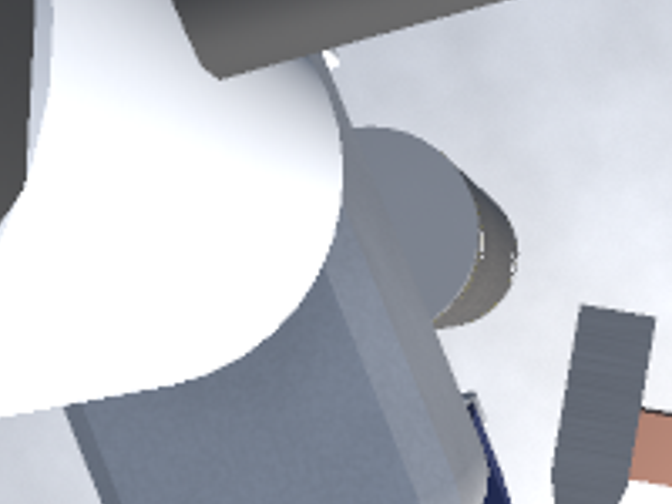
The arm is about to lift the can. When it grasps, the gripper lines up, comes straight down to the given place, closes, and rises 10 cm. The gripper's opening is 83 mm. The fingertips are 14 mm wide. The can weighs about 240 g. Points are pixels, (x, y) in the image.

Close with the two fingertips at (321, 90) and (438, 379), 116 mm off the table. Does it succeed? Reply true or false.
true
